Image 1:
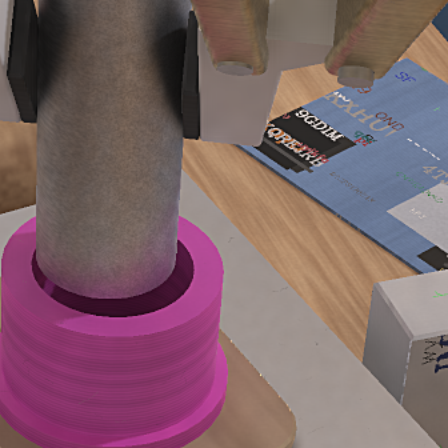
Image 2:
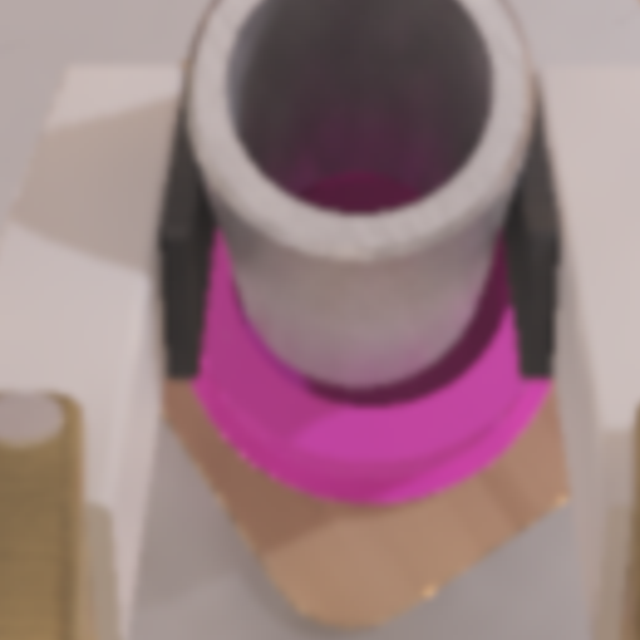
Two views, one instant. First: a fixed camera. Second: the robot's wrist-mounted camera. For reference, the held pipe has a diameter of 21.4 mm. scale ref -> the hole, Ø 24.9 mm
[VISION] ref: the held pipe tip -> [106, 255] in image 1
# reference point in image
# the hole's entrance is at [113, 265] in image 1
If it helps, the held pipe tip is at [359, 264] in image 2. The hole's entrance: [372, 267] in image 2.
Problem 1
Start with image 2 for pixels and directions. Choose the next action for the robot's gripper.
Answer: It's lined up and straight, so push it straight in.

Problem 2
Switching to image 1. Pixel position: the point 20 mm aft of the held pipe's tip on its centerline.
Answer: [109, 147]

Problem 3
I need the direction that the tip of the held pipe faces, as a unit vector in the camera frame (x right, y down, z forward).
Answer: [-0.11, 0.72, 0.68]

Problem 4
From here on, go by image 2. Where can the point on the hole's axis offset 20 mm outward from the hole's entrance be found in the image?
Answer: [374, 221]

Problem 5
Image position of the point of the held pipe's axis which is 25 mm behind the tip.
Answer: [359, 203]

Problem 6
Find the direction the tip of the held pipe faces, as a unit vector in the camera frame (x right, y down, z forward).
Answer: [0.02, 0.25, 0.97]

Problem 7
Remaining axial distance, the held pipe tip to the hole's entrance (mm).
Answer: 2.0 mm

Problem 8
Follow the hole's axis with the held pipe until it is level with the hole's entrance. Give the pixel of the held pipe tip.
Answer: [359, 268]

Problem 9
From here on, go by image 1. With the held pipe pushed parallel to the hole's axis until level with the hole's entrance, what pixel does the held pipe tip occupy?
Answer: [105, 265]
